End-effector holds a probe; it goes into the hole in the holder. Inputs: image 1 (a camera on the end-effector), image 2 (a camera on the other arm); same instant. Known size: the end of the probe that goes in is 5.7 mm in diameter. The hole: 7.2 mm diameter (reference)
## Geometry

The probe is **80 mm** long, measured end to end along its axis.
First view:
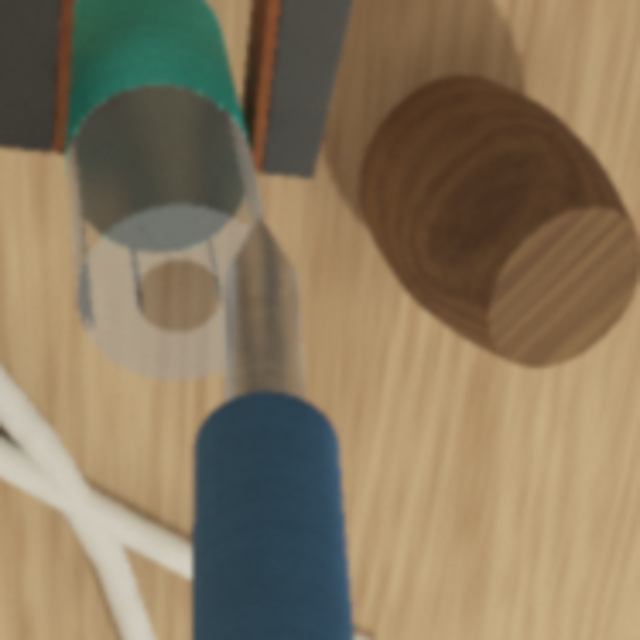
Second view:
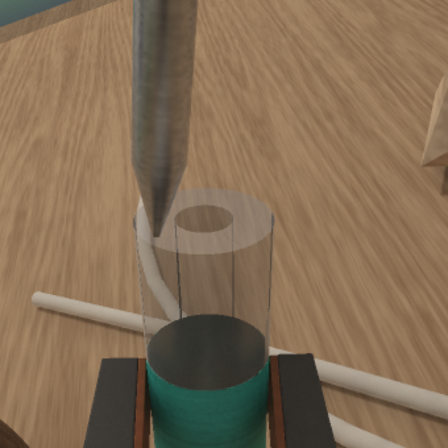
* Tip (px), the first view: [259, 223]
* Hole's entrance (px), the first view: [179, 296]
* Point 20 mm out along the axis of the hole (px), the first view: [202, 443]
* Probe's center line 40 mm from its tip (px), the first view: [270, 551]
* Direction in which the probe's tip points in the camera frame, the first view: [-0.05, -0.73, 0.68]
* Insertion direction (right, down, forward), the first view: [-0.15, -0.73, 0.67]
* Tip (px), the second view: [156, 235]
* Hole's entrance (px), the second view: [204, 218]
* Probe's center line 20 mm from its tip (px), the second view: [164, 41]
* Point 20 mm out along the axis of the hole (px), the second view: [199, 46]
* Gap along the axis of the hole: 2.9 mm
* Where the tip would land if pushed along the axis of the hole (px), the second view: [157, 258]
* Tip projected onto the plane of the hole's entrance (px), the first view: [255, 204]

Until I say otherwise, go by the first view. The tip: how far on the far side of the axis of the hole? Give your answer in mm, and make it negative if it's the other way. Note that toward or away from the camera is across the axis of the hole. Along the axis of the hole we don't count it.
-7.2

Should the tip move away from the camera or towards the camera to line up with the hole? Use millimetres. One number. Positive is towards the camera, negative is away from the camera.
-7.2

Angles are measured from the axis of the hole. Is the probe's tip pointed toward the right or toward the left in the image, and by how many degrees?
Toward the right, 6°

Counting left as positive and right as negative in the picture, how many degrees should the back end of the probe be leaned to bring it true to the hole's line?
-6°

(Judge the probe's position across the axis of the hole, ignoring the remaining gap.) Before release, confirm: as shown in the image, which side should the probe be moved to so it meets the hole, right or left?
Left

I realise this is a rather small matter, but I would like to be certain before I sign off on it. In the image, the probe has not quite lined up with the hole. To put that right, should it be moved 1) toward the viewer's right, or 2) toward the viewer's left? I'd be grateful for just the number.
2

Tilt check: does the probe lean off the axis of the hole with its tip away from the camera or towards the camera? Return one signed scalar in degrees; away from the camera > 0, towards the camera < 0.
1
